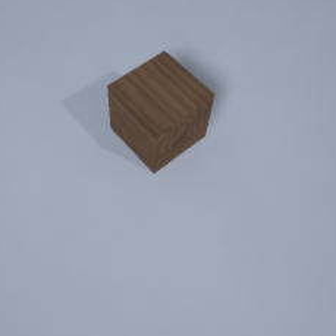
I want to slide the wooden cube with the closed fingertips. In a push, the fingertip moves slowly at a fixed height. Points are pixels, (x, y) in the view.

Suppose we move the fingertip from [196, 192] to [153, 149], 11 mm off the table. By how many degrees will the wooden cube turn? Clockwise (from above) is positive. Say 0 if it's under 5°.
14
